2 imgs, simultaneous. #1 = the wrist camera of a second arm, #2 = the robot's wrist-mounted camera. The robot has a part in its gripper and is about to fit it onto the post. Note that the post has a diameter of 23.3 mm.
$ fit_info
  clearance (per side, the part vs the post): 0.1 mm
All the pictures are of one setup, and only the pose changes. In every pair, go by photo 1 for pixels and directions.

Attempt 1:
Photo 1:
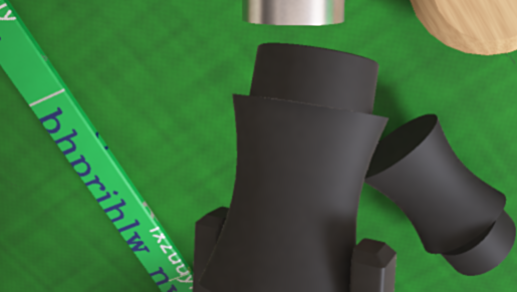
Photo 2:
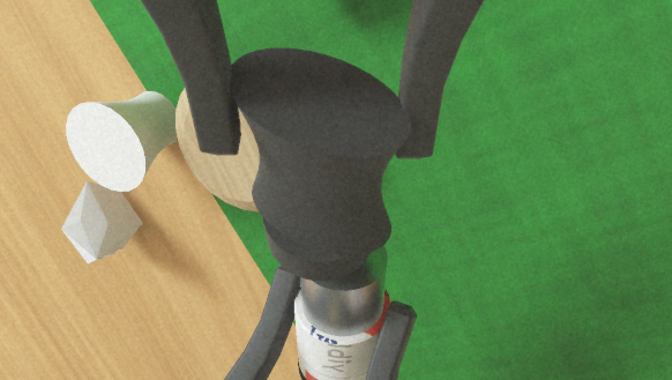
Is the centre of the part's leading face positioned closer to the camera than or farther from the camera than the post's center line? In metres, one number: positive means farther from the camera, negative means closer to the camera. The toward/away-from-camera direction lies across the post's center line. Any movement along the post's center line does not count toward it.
-0.001

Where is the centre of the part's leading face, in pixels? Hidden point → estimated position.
(318, 55)

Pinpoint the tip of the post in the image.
(293, 20)

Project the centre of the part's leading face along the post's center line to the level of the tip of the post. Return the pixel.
(318, 20)

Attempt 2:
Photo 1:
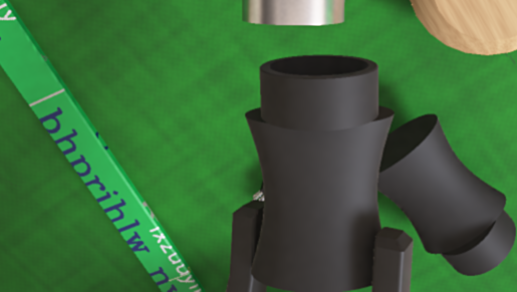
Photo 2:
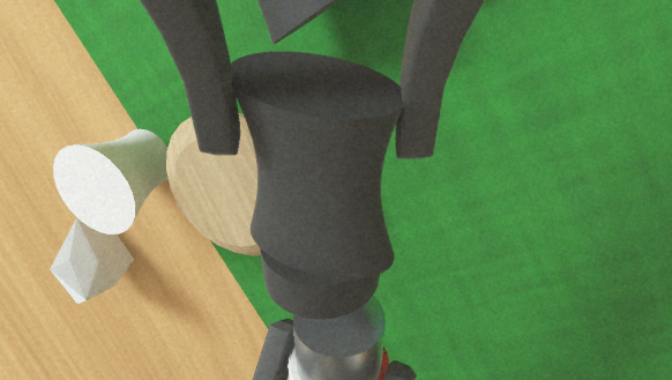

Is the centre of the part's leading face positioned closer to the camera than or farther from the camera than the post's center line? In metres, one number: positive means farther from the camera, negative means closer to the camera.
0.003

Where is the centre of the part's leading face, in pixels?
(318, 64)

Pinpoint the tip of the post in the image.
(293, 20)

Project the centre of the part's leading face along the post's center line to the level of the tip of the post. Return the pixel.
(319, 19)
